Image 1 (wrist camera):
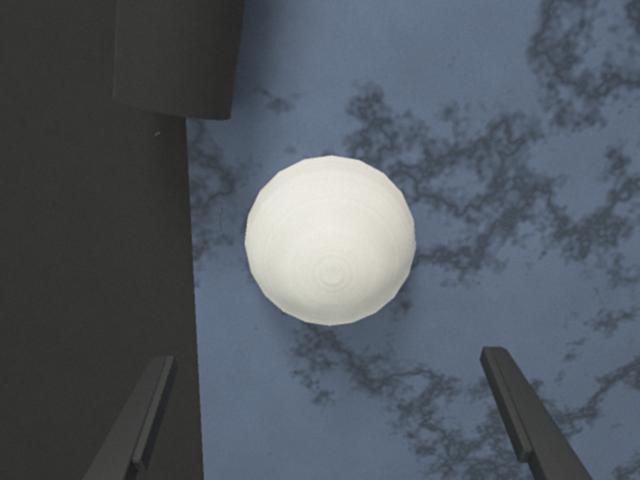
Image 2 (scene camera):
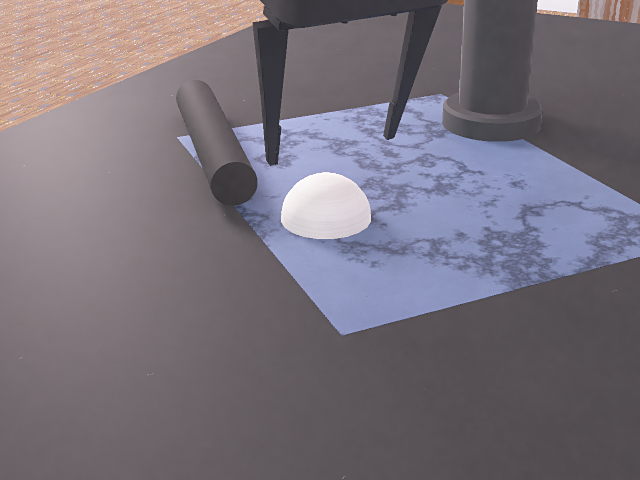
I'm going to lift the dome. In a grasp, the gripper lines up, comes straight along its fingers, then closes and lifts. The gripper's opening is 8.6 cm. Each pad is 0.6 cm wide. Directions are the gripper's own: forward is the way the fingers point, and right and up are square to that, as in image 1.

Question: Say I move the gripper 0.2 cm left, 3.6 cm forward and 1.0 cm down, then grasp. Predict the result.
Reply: It slips out of the fingers as they lift.

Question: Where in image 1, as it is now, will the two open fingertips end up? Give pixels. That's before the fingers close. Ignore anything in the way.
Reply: [203, 299] and [440, 292]

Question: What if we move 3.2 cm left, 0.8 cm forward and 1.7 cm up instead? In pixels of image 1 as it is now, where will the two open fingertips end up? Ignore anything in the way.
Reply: [56, 300] and [367, 290]

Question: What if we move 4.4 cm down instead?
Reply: [204, 446] and [457, 439]
